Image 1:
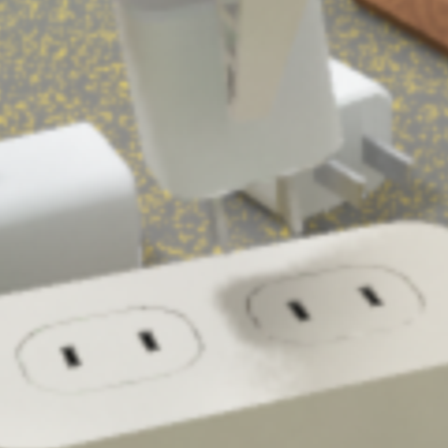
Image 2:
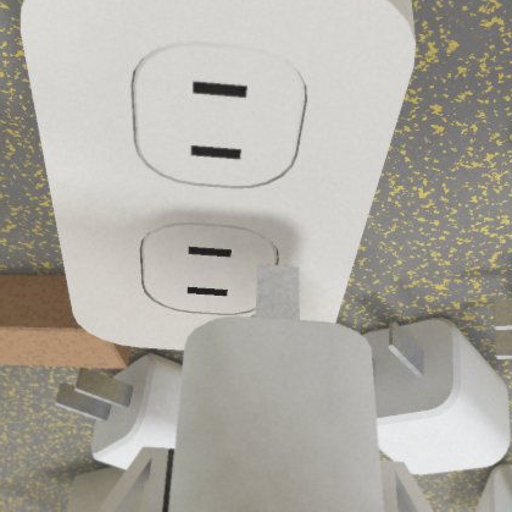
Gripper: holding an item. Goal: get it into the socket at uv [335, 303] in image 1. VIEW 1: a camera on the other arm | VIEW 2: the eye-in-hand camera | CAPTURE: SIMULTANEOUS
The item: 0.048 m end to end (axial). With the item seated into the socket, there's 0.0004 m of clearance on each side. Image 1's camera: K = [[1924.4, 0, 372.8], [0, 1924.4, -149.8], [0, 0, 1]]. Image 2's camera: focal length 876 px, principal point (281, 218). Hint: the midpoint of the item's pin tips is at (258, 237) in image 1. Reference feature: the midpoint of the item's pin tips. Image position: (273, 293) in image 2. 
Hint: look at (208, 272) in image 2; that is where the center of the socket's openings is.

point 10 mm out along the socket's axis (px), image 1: (333, 248)
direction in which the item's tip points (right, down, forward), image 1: [0.14, 0.94, 0.30]
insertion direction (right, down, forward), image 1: [0.02, 0.96, 0.27]
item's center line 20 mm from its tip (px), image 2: (272, 404)
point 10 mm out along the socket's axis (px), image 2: (204, 323)
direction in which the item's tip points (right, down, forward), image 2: [0.00, -0.73, 0.69]
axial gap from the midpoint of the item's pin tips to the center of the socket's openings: 9.1 mm
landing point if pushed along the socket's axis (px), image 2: (275, 245)
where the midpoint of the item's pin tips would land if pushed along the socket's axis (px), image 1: (259, 285)
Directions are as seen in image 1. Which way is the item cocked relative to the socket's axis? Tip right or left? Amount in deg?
7° right
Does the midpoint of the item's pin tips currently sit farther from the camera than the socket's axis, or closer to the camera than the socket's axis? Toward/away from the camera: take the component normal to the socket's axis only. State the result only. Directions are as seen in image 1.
farther
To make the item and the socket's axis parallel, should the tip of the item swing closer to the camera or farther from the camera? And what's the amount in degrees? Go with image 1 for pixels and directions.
2° closer
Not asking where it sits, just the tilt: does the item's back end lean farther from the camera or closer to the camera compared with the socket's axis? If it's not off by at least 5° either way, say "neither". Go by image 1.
neither
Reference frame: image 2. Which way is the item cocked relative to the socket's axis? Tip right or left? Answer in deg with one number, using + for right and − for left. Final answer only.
0
